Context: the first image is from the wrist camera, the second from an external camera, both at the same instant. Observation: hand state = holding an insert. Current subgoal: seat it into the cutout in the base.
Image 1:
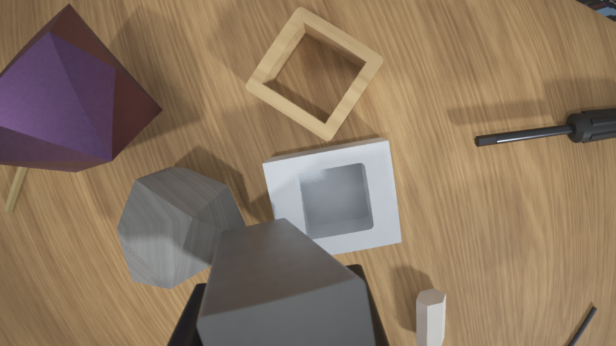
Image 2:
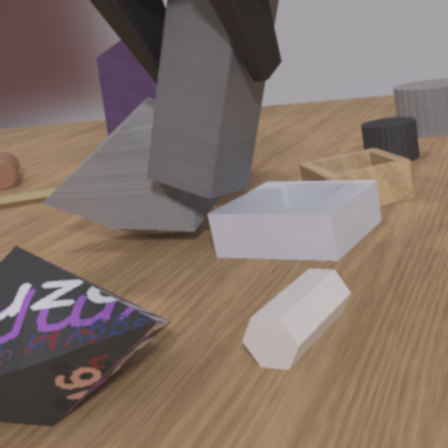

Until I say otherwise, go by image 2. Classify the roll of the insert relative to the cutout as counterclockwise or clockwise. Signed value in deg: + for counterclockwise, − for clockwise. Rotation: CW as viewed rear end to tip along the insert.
0
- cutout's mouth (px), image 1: [335, 202]
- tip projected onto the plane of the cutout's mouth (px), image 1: [265, 247]
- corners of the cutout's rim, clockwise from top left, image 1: [293, 174], [364, 161], [374, 228], [307, 240]
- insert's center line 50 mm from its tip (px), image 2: [218, 46]
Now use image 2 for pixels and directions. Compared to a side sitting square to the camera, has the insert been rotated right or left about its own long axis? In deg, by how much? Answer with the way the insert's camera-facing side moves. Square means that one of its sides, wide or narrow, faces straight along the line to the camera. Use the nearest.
left, 33°
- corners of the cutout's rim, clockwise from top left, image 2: [246, 206], [282, 185], [345, 184], [313, 206]
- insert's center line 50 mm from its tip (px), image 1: [277, 308]
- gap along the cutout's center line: 9.8 mm
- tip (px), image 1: [261, 257]
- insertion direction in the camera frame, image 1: [0.05, -0.19, 0.98]
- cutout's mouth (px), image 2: [297, 195]
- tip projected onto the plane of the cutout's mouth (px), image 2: [204, 207]
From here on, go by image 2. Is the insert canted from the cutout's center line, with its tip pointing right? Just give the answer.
no
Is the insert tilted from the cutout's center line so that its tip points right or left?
left
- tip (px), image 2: [199, 182]
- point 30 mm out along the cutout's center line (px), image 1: [338, 229]
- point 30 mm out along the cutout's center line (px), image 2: [284, 117]
